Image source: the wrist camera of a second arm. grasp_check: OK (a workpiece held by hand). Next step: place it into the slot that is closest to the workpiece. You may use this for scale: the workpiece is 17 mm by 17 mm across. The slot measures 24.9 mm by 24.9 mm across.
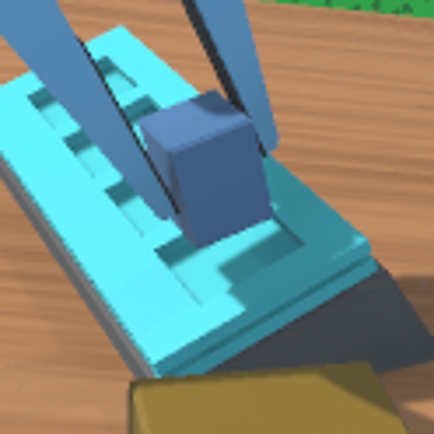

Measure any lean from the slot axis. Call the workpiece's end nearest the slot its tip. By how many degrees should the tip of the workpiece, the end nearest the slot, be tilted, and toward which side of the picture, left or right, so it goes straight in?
6.8° to the right

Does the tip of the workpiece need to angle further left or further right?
Further right

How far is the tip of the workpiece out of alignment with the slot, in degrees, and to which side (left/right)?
6.8 degrees, left
